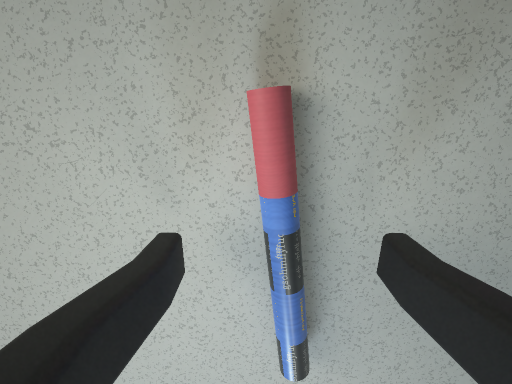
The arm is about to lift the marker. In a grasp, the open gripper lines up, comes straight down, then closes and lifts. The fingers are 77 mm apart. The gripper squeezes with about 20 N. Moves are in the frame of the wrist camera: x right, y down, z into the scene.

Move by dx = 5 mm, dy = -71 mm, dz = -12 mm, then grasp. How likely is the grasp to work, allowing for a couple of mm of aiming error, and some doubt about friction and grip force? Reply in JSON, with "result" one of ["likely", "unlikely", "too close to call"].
{"result": "unlikely"}

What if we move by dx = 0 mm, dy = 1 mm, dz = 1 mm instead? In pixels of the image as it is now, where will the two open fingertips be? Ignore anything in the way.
[183, 257] and [378, 258]
